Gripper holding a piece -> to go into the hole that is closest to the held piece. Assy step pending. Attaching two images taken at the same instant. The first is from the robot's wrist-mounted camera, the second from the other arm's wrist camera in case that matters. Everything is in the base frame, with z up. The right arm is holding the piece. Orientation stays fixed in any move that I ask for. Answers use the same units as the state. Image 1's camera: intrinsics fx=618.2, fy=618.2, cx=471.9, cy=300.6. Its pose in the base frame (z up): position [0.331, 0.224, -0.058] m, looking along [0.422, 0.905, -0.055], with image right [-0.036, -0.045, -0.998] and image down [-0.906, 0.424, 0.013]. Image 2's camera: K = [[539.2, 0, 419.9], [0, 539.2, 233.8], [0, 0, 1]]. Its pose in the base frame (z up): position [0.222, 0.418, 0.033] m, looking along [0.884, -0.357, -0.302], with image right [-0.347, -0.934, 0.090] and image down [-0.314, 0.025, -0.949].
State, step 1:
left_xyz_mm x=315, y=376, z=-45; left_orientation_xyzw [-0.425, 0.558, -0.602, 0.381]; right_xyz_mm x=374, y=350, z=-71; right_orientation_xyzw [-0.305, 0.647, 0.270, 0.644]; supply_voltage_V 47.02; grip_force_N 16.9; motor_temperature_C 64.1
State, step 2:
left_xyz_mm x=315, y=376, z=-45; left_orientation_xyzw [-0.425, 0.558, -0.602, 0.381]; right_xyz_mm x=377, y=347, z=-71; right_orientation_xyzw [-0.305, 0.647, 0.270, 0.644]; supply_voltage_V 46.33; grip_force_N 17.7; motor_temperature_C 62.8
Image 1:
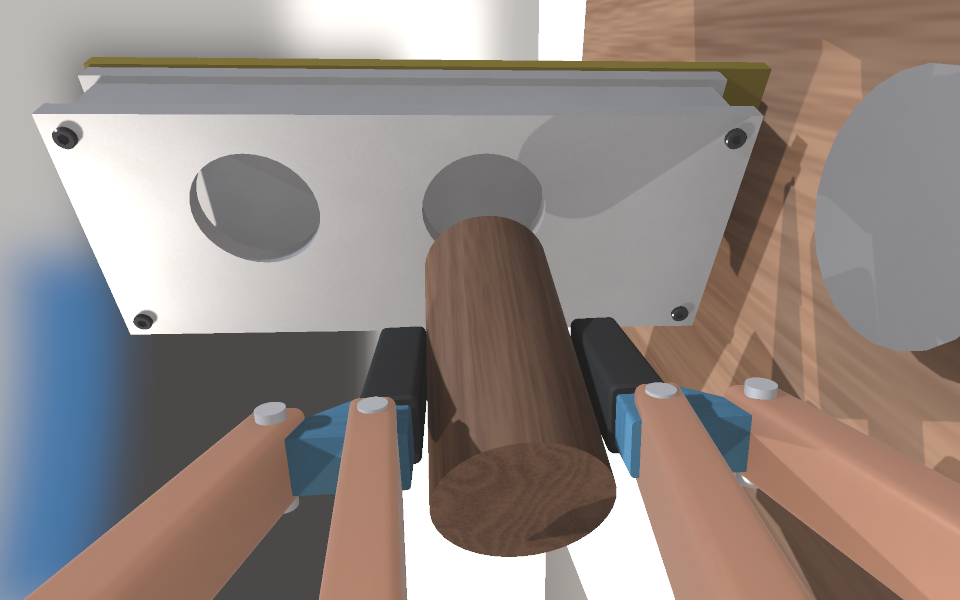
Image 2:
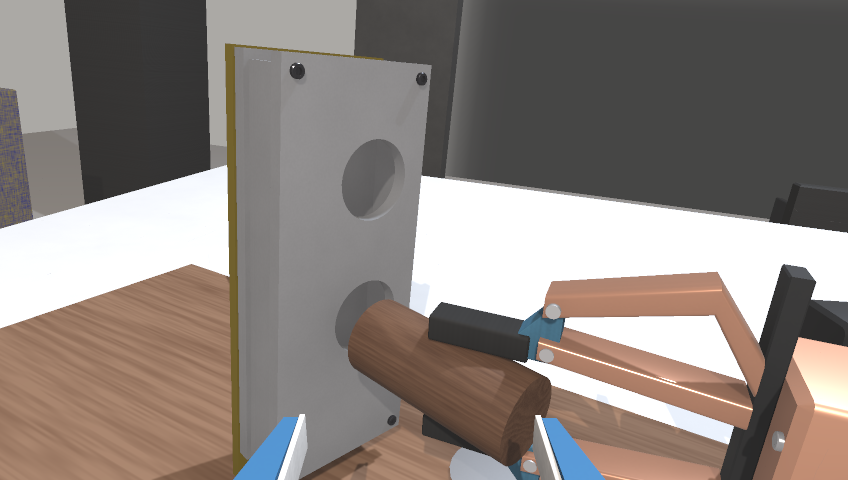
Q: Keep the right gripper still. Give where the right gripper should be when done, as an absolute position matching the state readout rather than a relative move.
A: x=377, y=347, z=-71
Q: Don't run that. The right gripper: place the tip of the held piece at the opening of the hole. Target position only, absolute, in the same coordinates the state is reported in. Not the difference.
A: x=394, y=347, z=-71
